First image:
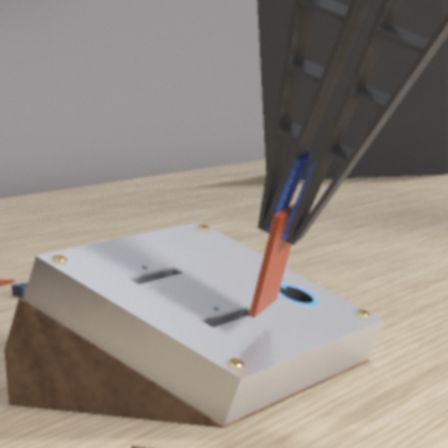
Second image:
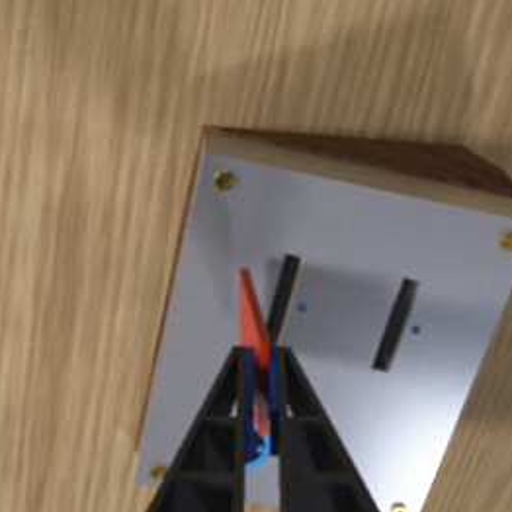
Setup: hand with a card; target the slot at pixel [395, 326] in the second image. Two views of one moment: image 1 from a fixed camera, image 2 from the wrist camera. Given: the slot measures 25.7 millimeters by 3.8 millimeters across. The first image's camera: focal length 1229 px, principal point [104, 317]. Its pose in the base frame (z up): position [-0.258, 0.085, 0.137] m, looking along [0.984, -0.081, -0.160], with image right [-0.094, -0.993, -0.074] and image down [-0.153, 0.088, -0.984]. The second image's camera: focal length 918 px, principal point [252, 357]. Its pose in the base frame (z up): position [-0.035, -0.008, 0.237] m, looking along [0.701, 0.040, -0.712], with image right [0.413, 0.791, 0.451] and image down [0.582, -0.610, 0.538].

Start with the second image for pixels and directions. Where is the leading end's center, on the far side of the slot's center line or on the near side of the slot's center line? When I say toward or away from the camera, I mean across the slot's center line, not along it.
near side

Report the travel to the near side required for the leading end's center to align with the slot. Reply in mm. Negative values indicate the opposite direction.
-16.8

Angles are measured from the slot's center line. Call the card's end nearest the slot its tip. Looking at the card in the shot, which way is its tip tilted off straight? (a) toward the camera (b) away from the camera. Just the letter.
a

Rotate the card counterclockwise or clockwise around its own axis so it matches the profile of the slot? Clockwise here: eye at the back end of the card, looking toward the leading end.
clockwise

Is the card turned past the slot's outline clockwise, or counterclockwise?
counterclockwise

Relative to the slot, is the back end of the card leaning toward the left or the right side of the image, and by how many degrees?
Toward the right side, 5 degrees

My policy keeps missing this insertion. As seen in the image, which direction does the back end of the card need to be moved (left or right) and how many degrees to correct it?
Left, 5 degrees
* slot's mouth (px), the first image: [156, 275]
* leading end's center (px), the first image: [263, 308]
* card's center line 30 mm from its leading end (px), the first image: [286, 215]
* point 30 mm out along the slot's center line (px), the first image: [184, 190]
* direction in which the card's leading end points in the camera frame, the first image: [-0.20, 0.92, 0.34]
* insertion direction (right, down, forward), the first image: [-0.27, 0.87, 0.40]
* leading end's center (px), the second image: [243, 313]
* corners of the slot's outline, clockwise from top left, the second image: [404, 279], [419, 282], [387, 370], [373, 367]
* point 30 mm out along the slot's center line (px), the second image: [418, 391]
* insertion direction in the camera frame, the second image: [-0.04, -0.51, 0.86]
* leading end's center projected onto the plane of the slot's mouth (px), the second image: [242, 298]
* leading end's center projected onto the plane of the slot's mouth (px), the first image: [254, 330]
